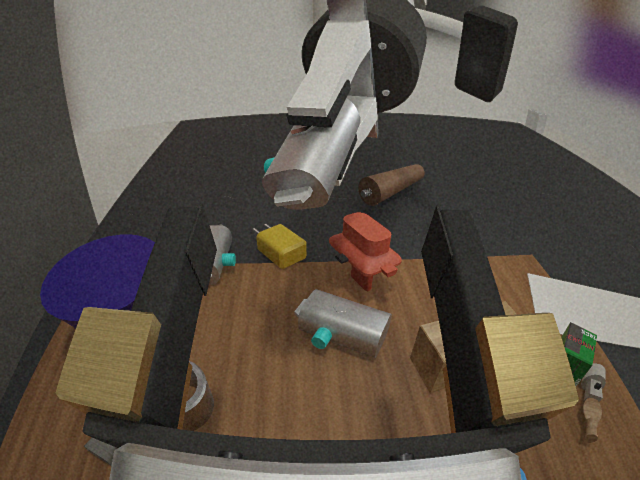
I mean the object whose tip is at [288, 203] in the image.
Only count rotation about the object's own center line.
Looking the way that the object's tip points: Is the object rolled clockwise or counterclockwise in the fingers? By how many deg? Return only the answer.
21° clockwise

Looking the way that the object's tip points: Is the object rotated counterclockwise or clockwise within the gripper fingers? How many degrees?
21° clockwise
